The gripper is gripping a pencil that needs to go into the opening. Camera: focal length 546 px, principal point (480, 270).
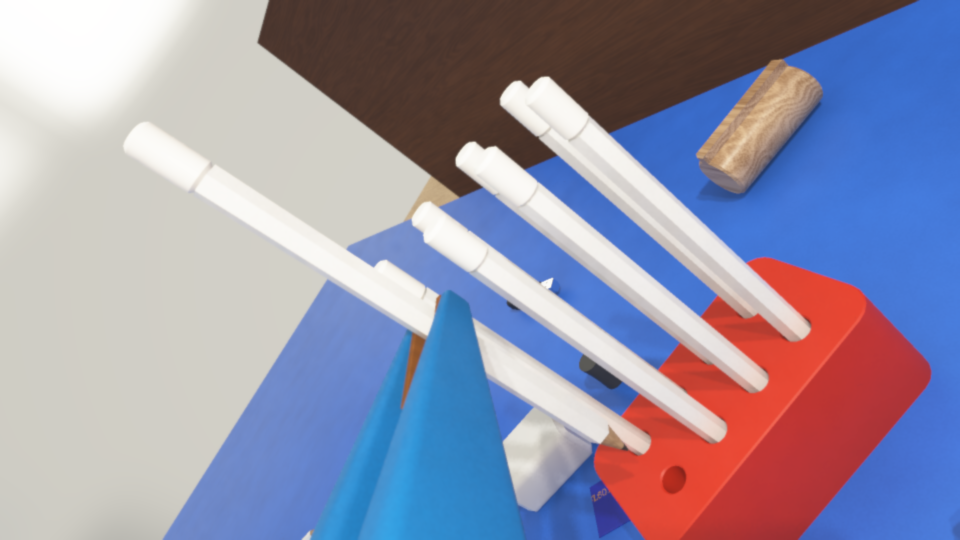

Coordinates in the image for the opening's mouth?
(672, 478)

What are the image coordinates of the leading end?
(627, 449)

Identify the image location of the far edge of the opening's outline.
(663, 472)

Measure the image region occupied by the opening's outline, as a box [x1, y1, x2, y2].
[661, 465, 684, 492]

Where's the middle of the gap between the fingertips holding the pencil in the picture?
(438, 313)

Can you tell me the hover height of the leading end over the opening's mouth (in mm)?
22

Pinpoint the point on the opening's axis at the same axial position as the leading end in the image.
(627, 449)

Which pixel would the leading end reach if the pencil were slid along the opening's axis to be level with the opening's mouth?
(672, 478)

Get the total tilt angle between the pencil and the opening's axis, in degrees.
0
